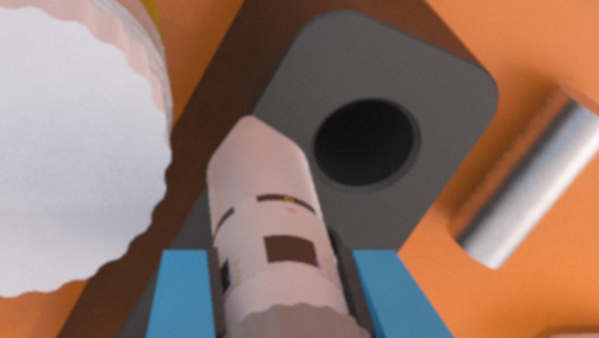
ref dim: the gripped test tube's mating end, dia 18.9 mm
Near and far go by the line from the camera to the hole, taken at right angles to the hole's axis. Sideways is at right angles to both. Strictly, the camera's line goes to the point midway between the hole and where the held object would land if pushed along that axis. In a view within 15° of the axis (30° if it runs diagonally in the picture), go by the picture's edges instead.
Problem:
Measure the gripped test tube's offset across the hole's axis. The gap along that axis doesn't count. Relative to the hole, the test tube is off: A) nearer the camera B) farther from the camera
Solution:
A

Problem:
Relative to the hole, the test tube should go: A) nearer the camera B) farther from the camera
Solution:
B

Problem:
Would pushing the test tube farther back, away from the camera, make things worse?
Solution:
No

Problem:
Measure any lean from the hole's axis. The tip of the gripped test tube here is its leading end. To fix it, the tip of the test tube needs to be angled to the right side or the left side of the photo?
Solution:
It needs to be angled to the left side.

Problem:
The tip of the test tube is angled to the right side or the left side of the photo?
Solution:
It is angled to the right side.

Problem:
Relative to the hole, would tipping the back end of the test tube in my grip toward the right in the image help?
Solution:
Yes

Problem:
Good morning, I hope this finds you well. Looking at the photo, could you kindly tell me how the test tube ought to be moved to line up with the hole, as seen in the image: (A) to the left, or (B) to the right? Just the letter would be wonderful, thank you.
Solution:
B

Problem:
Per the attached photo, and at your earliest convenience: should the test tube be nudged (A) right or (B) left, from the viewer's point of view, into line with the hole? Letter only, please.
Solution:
A

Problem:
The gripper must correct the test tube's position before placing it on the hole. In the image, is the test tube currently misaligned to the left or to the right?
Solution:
To the left
